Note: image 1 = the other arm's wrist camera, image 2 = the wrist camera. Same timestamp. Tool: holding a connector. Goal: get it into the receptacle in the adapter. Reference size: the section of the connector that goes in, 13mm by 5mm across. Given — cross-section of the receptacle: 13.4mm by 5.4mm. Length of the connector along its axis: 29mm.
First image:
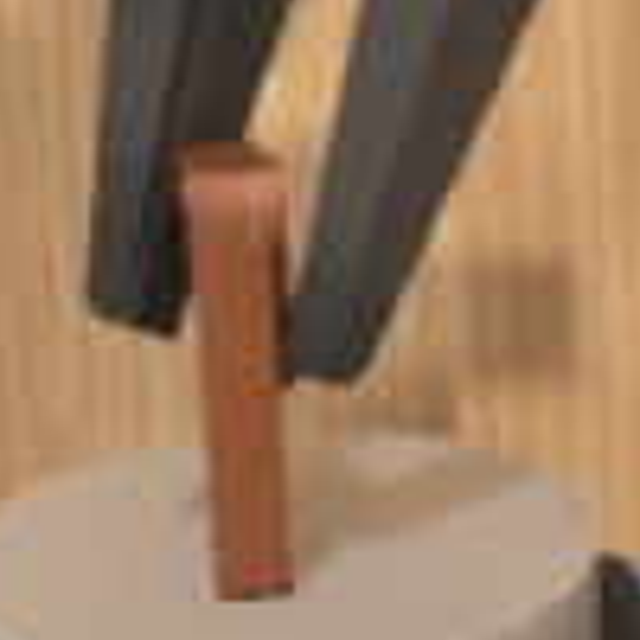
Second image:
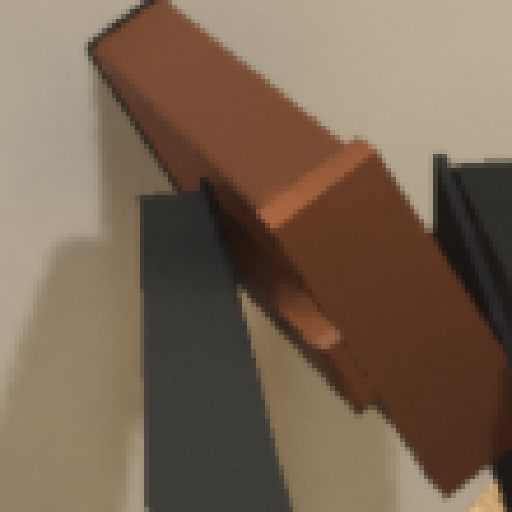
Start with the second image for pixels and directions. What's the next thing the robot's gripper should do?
It's lined up and straight, so push it straight in.
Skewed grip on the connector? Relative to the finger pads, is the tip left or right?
left
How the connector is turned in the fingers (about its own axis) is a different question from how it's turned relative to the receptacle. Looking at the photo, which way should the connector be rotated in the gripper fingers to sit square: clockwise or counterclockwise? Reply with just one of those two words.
clockwise
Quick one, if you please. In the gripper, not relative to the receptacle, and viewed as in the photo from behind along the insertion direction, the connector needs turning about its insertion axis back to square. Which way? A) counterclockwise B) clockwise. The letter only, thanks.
B
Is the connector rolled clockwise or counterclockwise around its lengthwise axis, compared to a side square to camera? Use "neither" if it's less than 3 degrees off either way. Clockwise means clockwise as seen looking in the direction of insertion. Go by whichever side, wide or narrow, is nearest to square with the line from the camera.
clockwise
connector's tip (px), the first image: (250, 559)
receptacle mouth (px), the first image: (251, 562)
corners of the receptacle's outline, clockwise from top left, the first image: (210, 531), (281, 524), (297, 596), (217, 604)
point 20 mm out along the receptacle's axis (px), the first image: (232, 290)
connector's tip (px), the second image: (187, 115)
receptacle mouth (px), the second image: (184, 114)
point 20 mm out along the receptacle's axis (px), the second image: (326, 248)
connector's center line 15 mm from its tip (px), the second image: (289, 211)
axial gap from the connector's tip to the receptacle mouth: 0.2 mm
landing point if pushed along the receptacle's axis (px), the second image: (186, 114)
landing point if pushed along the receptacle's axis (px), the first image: (250, 562)
